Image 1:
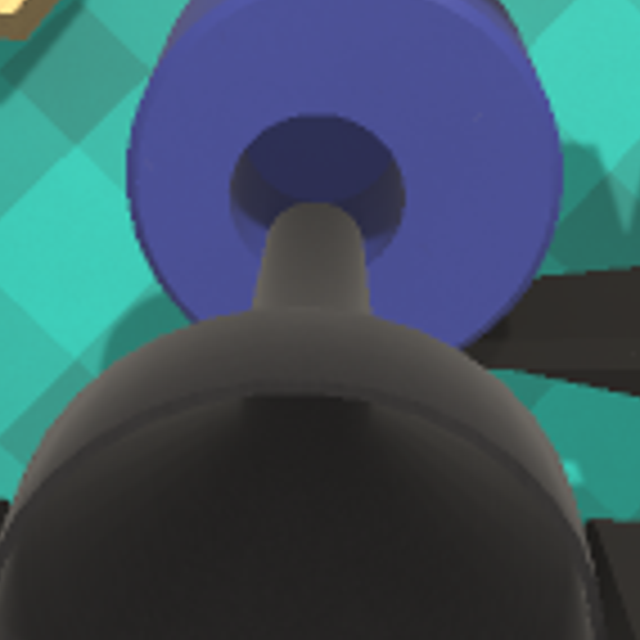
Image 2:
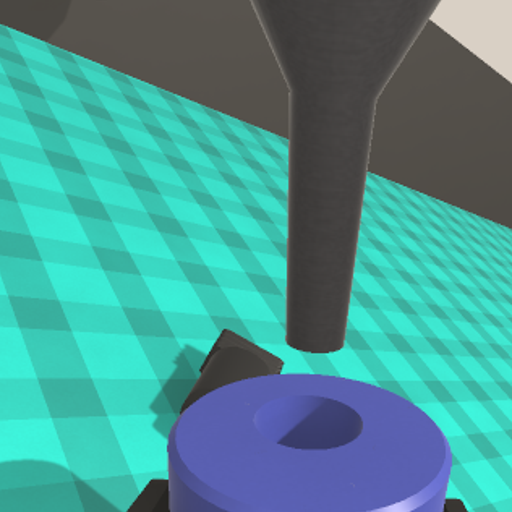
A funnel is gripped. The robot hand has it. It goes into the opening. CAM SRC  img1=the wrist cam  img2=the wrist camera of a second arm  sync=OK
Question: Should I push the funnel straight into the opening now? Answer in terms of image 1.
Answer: Yes. It's lined up and straight, so guide it straight in.
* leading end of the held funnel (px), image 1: x=314, y=247
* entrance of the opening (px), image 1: x=317, y=198
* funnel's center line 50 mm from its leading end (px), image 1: x=300, y=514
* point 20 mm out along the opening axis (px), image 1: x=313, y=269
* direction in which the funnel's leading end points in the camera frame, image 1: [-0.06, -0.32, 0.94]
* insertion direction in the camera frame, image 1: [-0.06, -0.32, 0.94]
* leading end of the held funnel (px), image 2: x=314, y=341
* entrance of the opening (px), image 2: x=309, y=420
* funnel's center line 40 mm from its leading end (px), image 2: x=336, y=55
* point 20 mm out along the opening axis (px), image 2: x=317, y=307
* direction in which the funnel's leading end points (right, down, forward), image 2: [-0.10, 0.90, 0.42]
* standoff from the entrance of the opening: 14 mm
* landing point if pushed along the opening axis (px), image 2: x=309, y=420
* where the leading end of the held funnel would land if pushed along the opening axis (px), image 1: x=317, y=198
